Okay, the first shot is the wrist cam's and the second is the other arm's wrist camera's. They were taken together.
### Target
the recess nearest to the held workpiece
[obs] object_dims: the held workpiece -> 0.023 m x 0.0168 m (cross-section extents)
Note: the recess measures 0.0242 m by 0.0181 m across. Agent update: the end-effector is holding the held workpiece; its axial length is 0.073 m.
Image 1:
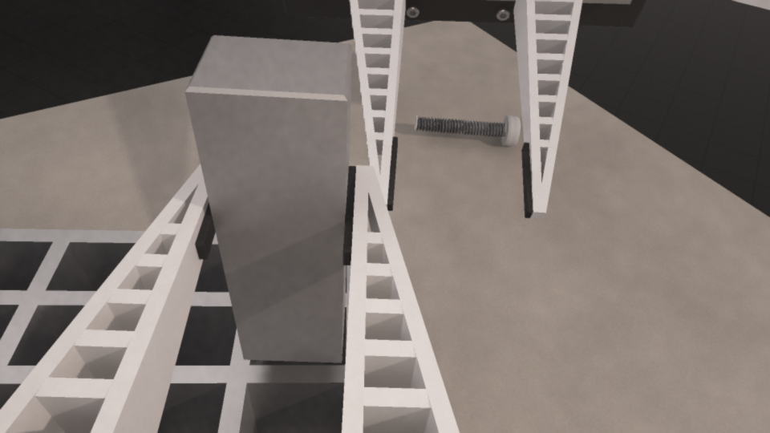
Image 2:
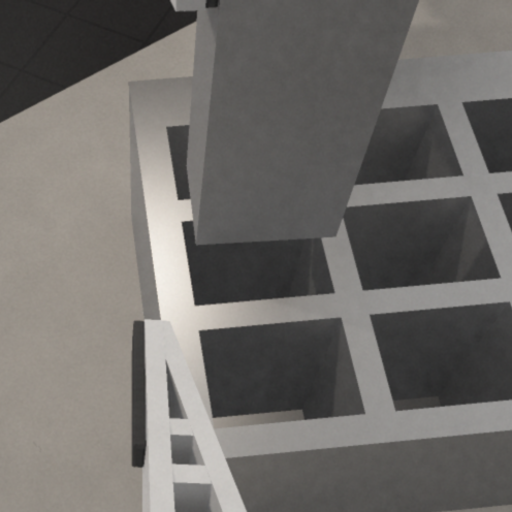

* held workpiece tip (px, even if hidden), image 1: x=297, y=332
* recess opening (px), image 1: x=300, y=334
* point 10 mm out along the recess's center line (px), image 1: x=298, y=312
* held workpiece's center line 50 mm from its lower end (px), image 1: x=284, y=178
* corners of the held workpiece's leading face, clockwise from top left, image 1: x=257, y=304, x=342, y=307, x=339, y=361, x=246, y=358
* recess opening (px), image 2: x=256, y=256
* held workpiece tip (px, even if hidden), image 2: x=258, y=202
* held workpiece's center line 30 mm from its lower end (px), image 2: x=288, y=55
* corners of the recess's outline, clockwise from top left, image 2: x=181, y=221, x=314, y=209, x=335, y=293, x=194, y=306
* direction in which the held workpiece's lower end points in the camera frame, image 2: [0.01, 0.44, 0.90]
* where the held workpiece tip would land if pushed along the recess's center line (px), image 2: x=252, y=234
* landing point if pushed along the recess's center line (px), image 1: x=298, y=350
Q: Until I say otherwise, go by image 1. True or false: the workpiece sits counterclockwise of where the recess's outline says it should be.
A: False.
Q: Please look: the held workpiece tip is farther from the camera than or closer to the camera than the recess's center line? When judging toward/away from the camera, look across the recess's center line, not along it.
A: closer
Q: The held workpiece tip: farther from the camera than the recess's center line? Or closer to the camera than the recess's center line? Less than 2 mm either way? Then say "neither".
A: closer
